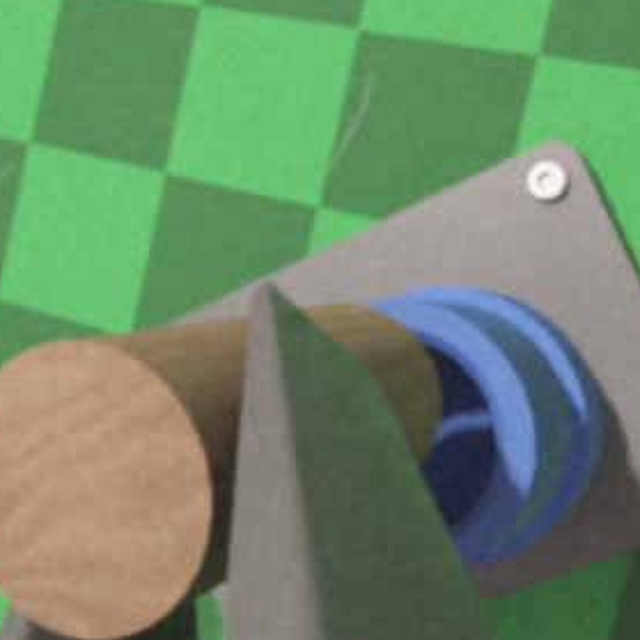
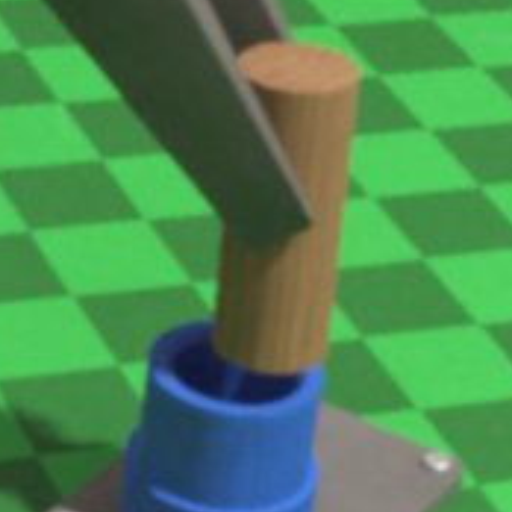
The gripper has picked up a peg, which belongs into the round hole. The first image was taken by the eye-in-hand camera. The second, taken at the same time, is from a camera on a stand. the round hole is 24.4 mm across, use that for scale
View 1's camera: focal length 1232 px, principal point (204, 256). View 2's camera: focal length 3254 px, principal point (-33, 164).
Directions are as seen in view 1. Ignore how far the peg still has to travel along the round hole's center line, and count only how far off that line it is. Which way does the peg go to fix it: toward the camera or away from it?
Toward the camera, 2 mm.
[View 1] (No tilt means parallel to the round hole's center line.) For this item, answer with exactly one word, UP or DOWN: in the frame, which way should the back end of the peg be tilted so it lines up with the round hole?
UP
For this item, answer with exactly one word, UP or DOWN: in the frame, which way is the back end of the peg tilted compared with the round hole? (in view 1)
DOWN
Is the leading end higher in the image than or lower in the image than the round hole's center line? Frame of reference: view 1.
Higher
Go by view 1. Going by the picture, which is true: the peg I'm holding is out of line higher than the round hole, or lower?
higher
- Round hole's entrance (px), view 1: (392, 439)
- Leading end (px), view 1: (347, 398)
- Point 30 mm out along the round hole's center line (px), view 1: (296, 465)
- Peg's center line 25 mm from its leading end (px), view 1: (259, 428)
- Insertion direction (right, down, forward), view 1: [0.45, 0.05, 0.89]
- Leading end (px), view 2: (269, 344)
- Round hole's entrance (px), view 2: (236, 366)
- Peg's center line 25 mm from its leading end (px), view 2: (282, 227)
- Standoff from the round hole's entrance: 0.7 cm
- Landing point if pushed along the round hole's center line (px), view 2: (265, 376)
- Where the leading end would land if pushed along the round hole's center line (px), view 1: (368, 395)
